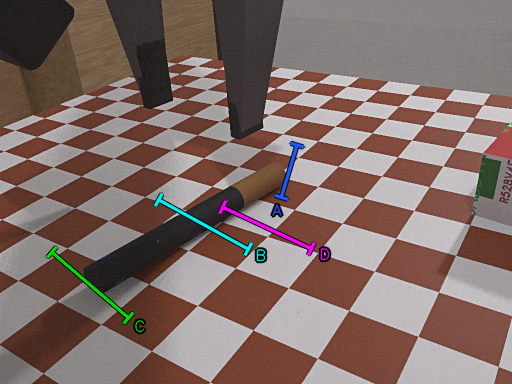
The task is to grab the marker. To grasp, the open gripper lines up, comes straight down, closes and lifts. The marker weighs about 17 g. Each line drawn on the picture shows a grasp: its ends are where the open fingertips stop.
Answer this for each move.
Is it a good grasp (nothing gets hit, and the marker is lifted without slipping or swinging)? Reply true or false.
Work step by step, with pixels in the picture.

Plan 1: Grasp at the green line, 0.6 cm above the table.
Open fingertips: [51, 252] and [128, 317]
Way in: clear.
The fingers overlap it by 1.0 cm from their tips.
Width at the pads: 1.5 cm
Once gripped, the pads press on it head-on.
Weight: about 17 g
Center of mass: [198, 219], 6.8 cm horizontally from the middle of where it's gripped
The pads can hold that.
Answer: true
